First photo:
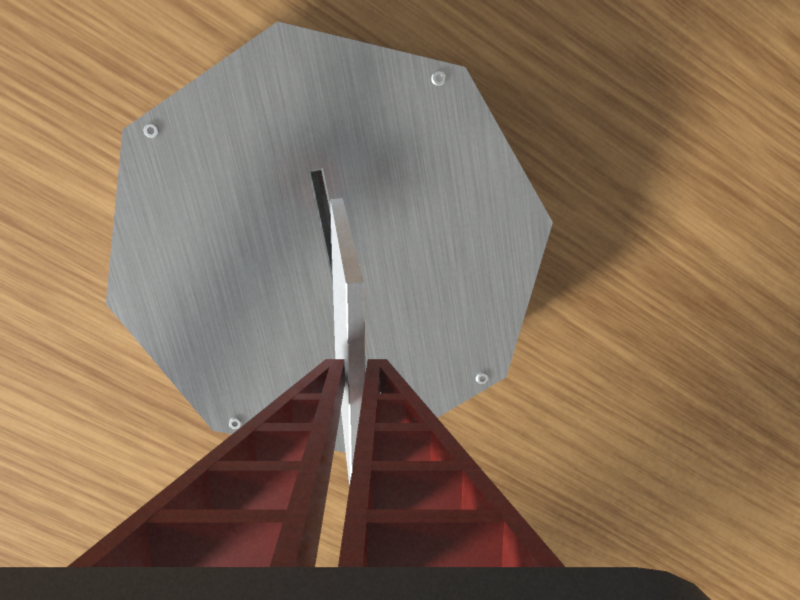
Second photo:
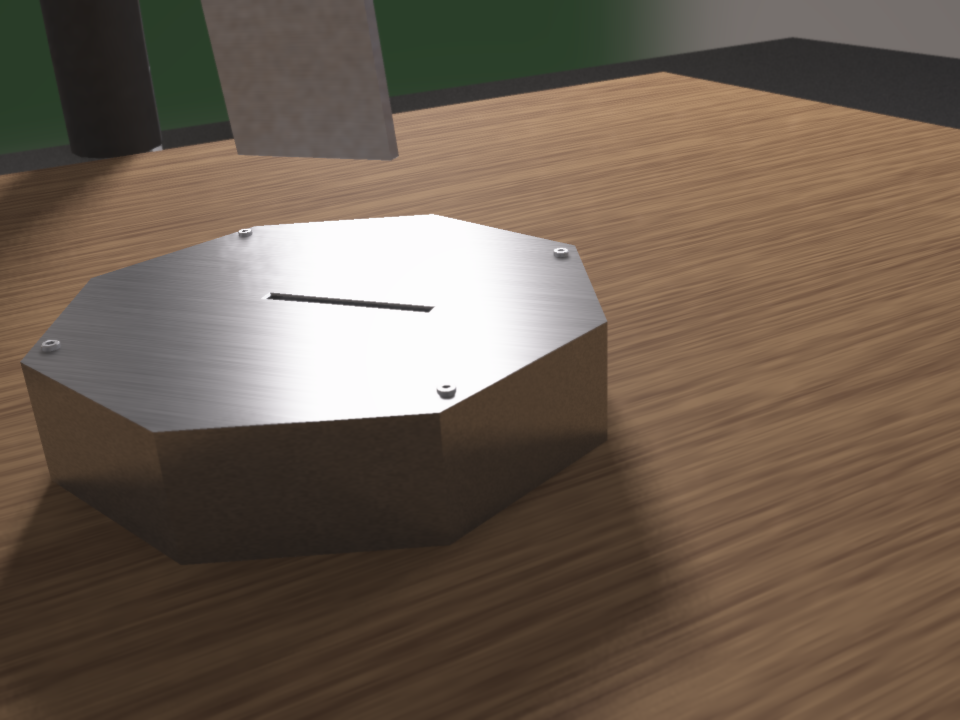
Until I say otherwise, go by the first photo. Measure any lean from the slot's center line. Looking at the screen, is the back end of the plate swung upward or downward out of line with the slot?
downward

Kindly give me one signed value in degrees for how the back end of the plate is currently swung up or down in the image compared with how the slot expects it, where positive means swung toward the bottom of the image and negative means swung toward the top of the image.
+2°

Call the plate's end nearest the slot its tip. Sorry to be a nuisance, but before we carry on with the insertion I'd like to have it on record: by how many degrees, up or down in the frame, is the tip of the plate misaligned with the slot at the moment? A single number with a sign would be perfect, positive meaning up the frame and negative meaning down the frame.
+2°

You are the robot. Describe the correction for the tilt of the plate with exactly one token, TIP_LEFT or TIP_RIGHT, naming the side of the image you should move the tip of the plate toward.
TIP_RIGHT

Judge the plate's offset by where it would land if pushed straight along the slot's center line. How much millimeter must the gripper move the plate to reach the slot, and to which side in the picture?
3.8 mm to the left

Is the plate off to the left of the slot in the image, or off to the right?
It's off to the right.

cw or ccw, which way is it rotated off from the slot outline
cw

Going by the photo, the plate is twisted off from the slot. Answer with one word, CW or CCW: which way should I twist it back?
CCW

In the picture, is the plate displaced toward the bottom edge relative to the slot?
Yes

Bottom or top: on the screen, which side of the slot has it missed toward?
bottom

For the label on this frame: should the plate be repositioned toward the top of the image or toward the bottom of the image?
Top
